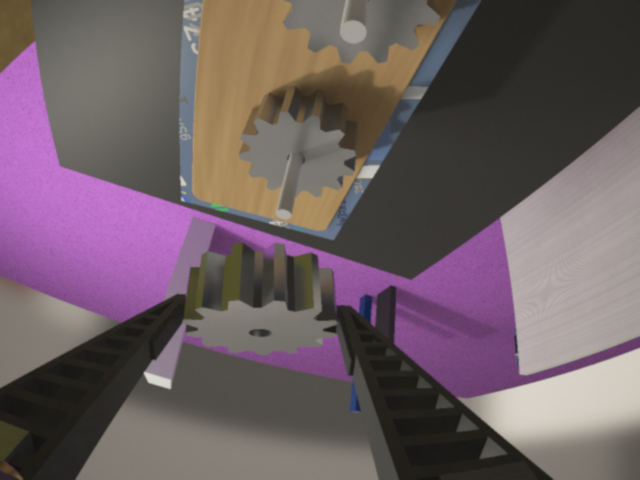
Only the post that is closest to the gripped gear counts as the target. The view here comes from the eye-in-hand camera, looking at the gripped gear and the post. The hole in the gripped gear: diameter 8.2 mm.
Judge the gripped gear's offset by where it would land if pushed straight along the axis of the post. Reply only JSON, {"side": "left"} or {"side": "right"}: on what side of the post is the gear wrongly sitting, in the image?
{"side": "left"}
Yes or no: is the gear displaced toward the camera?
No
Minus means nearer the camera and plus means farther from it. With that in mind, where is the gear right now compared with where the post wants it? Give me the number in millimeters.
+4.6 mm
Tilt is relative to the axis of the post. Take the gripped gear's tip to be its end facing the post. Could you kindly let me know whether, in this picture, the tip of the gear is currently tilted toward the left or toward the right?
The tip is tilted toward the left.
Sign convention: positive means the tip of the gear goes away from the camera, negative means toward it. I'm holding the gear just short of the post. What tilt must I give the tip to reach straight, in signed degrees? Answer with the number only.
-4
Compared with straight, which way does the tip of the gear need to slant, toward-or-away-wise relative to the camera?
Toward the camera
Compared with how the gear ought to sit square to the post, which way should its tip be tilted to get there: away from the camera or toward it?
Toward it
